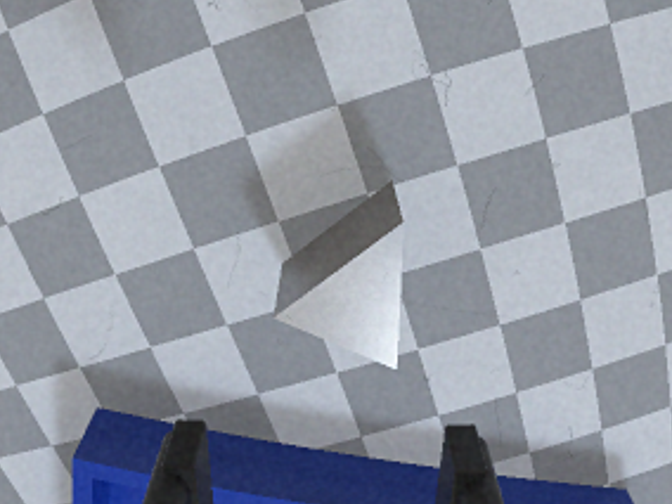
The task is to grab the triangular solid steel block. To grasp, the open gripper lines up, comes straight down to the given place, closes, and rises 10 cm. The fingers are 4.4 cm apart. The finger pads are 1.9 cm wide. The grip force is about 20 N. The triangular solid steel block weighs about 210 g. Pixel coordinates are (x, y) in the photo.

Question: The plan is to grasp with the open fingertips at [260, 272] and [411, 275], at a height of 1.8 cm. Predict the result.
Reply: It's held firmly, and lifts cleanly.
